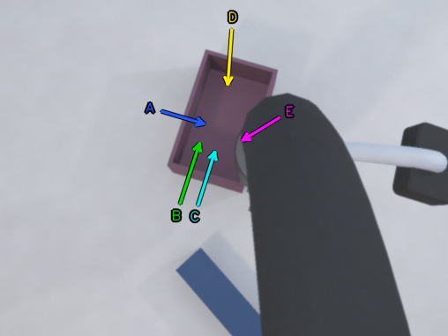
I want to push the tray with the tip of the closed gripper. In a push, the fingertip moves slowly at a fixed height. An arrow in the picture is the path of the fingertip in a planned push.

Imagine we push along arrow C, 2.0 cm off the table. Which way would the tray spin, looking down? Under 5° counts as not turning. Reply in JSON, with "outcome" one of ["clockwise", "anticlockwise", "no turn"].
{"outcome": "no turn"}

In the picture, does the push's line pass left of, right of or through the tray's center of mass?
Through it

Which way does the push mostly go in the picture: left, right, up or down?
up

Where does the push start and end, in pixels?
From (198, 204) to (214, 152)
